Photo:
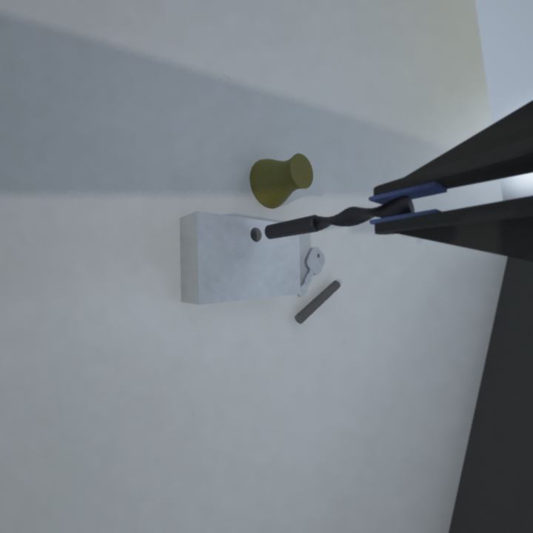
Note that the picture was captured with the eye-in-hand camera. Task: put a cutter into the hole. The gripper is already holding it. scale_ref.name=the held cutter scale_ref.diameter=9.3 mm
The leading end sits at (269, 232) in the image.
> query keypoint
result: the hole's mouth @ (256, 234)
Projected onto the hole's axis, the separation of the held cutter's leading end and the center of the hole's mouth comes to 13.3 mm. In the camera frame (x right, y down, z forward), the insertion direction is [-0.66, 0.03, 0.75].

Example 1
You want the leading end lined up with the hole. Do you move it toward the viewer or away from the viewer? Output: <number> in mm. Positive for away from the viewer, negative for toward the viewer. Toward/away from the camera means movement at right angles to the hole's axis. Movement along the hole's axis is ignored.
0

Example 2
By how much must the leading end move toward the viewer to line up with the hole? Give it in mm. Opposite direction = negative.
0

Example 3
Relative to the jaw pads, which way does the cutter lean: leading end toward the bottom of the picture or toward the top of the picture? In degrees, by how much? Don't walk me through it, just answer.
0.0°

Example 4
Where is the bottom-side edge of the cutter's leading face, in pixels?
(270, 237)

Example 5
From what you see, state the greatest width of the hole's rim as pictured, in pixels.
15

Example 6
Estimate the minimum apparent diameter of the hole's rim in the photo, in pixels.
11

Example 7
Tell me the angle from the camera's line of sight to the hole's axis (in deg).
39.9

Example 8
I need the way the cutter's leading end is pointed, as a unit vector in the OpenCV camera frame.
[-0.66, 0.03, 0.75]

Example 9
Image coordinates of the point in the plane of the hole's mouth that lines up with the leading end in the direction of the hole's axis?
(256, 234)
